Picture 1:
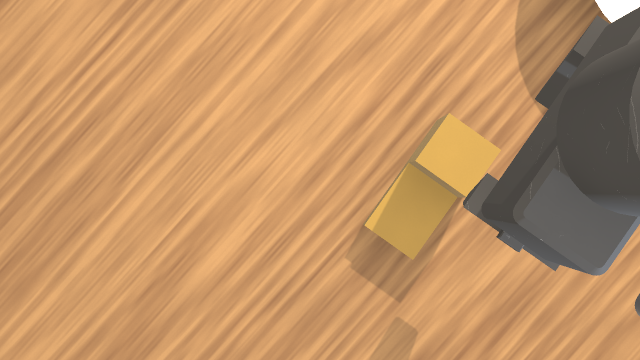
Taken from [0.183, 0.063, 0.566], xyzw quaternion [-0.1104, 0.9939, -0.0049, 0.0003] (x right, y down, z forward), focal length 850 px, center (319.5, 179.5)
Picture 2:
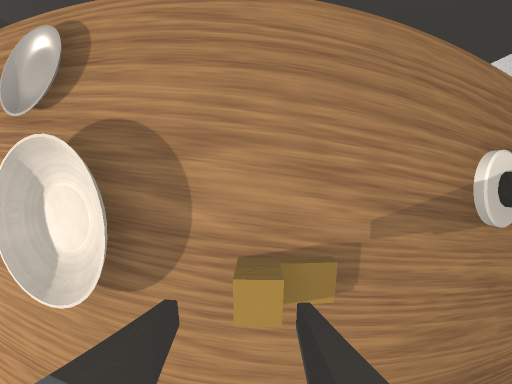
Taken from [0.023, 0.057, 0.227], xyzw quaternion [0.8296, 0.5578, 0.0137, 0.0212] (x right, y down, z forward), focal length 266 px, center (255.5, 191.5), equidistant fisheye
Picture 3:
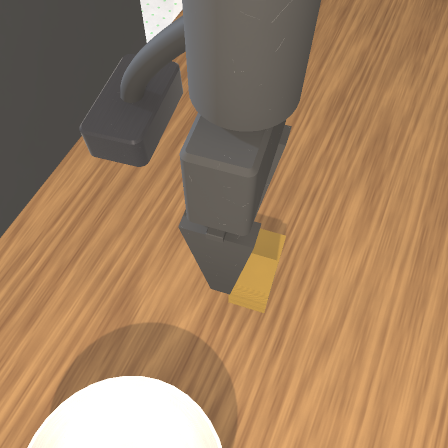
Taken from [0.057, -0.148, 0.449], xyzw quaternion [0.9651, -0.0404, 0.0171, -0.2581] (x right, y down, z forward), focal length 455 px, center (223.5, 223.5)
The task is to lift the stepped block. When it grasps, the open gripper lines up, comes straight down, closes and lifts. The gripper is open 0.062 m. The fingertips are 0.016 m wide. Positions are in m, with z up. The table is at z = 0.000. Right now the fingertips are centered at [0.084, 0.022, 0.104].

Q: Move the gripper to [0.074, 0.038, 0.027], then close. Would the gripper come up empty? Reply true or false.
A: true

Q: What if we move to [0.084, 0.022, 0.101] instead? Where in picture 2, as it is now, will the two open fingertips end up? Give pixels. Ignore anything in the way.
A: [179, 310] and [295, 312]

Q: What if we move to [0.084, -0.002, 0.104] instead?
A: [143, 321] and [254, 329]

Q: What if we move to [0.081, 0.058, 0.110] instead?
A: [238, 293] and [363, 288]

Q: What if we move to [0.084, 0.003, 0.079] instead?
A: [164, 301] and [263, 306]
